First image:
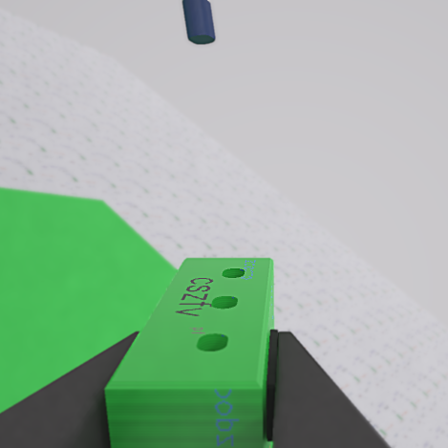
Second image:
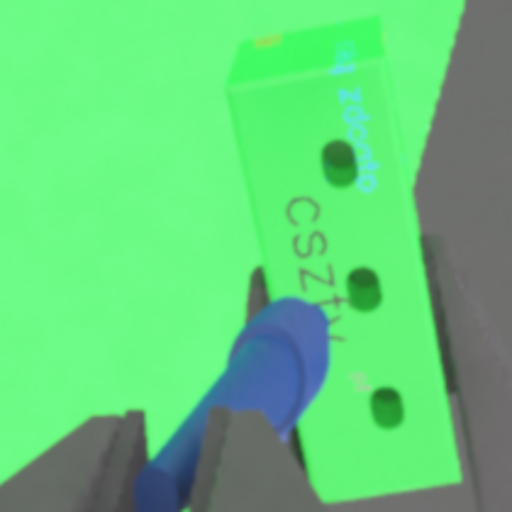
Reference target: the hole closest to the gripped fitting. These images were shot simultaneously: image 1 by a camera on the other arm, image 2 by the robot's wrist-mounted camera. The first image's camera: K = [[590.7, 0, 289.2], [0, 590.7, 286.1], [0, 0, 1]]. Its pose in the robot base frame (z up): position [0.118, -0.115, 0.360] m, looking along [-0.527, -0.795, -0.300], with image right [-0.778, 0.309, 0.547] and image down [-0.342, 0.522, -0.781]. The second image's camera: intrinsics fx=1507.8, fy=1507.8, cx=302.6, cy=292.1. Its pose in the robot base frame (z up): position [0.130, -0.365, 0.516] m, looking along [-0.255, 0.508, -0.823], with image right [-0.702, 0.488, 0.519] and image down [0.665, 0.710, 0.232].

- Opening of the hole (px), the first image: (233, 273)
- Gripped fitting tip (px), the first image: (202, 40)
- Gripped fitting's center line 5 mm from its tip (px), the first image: (198, 17)
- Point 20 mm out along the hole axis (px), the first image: (231, 199)
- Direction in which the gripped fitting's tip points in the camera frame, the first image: [0.14, 0.98, 0.13]
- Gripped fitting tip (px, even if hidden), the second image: (309, 333)
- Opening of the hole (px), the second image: (339, 164)
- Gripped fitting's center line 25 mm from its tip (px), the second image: (267, 377)
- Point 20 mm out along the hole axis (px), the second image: (338, 199)
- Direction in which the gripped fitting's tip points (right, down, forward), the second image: [0.20, -0.18, 0.96]
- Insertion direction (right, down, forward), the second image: [0.03, -0.35, 0.94]
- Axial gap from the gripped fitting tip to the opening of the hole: 58 mm
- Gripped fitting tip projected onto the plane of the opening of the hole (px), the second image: (317, 203)
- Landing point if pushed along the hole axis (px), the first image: (212, 280)
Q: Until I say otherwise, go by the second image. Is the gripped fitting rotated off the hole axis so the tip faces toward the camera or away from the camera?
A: Away
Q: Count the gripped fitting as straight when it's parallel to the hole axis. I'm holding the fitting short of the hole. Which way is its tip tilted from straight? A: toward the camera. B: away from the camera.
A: B
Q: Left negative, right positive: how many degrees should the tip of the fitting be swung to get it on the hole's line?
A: -10°
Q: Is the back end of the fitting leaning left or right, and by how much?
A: Left, 10°
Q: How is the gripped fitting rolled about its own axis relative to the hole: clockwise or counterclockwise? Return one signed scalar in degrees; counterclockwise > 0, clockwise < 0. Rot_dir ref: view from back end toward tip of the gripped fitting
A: -14
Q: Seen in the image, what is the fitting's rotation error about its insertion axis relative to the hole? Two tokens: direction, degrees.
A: clockwise 14
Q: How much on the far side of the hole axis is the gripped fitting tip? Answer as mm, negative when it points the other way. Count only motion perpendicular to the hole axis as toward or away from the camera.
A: 7
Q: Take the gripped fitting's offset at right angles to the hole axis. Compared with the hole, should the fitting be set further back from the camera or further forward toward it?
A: Further forward
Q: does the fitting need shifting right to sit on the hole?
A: yes
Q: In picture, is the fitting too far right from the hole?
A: No
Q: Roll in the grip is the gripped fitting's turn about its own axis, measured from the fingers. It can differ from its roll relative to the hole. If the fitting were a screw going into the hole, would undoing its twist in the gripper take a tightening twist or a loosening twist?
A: It would take a loosening twist of 6 degrees.
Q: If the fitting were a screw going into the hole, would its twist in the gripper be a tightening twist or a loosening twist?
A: It would be a tightening twist of 6 degrees.
